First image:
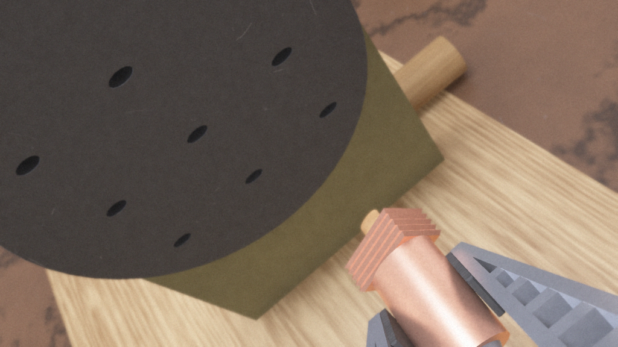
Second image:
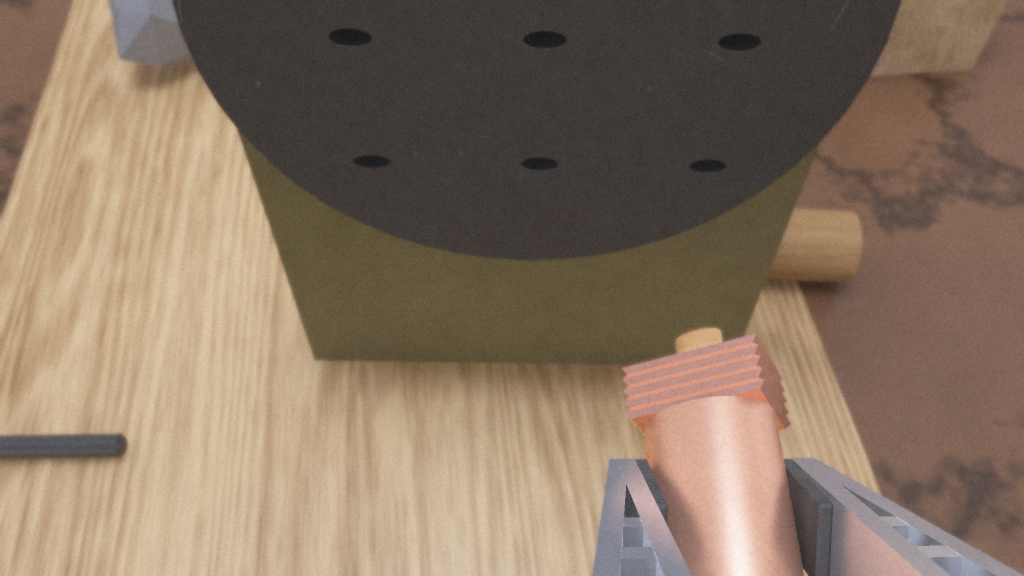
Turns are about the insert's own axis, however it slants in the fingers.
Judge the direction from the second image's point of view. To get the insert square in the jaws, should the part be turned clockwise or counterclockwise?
clockwise

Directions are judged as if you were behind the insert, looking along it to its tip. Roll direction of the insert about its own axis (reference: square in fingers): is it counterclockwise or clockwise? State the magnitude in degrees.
counterclockwise, 29°

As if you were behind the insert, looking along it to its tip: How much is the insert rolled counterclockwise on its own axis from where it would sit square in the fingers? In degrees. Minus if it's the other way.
29

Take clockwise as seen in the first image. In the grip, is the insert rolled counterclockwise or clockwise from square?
counterclockwise
